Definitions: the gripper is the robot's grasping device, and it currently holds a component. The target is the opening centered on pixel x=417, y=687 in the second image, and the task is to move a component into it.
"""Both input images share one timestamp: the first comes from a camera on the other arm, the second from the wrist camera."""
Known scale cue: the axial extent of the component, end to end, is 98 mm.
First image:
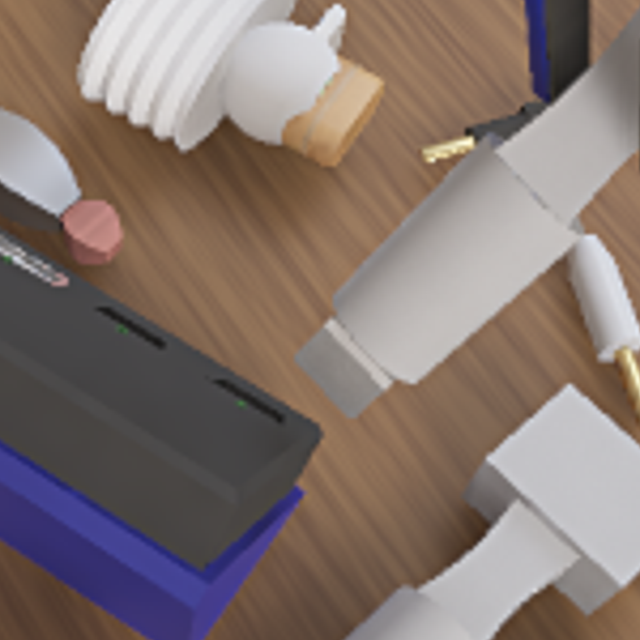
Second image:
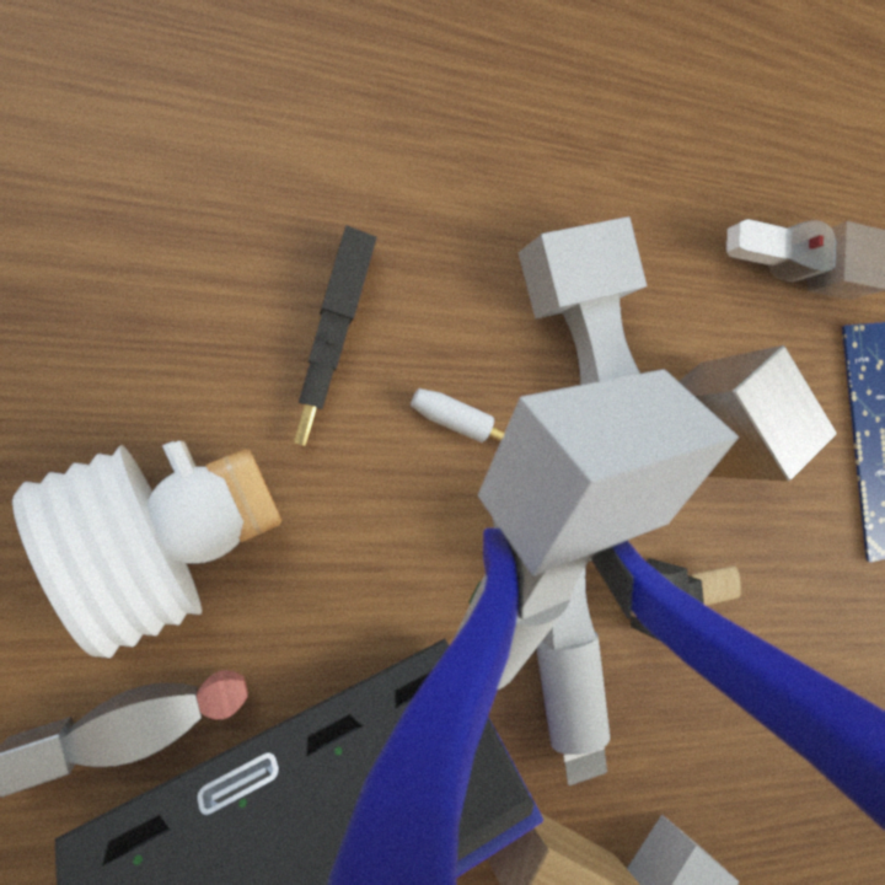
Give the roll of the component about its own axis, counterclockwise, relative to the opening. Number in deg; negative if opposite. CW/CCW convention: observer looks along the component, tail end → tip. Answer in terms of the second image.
2
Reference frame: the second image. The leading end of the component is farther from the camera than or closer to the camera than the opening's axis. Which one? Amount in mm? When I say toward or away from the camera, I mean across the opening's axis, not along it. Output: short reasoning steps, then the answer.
The second image: tip at x=469, y=680, opening at x=417, y=687
The first image: tip at x=324, y=387, opening at x=249, y=399
Let g be the gap along the axis, d the offset away from the second image's camera, and s the offset to the right in the second image
s ≈ 14.7 mm
In the second image it looks -1.7 mm out along the axis: 0.34 g + 0.93 d - 0.11 s = -1.7
In the first image it looks 7.9 mm out along the axis: 0.94 g + 0.28 d - 0.17 s = 7.9
Solving: g = 12.4 mm, d = -4.6 mm
=> 4.6 mm closer
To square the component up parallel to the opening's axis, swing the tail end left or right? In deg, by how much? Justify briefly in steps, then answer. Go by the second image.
Tip at x=469, y=680
50 mm back along its center line: x=531, y=580
If it were straight, that would be at x=466, y=592
The difference has a component of 67.9 px right
At about 4.7 px/mm, that's 67.9 / 4.7 = 14.4 mm
Its tail end leans asin(14.4 / 50) = 17° that way, so its tip points left
=> 17° left
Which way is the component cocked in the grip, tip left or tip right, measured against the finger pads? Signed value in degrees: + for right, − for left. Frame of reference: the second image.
-14
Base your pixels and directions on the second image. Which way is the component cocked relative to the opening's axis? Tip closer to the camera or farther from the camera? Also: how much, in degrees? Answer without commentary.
2° closer
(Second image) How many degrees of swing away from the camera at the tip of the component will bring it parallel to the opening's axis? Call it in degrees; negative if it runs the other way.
2
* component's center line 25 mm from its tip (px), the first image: x=429, y=286
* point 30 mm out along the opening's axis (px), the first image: x=326, y=255
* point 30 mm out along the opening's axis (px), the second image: x=408, y=645
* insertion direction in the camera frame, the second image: [0.05, 0.67, 0.74]
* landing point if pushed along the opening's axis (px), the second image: x=470, y=695
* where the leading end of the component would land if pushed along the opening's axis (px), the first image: x=291, y=445
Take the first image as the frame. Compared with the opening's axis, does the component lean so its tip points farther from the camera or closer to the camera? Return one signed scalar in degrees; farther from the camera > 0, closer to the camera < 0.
7
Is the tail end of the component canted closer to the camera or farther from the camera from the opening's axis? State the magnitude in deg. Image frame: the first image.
7° closer
